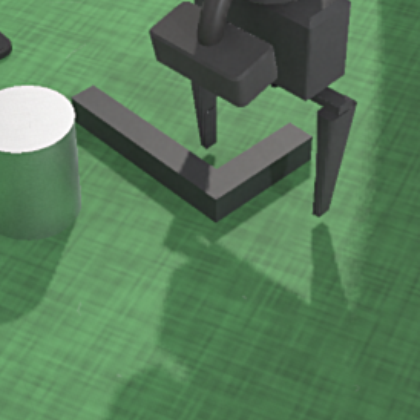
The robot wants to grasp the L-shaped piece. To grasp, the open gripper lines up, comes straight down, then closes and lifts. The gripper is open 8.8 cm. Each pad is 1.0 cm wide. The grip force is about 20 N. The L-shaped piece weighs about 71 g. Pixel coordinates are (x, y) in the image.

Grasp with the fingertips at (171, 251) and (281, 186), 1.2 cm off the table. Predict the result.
The fingers miss it, and close on air.
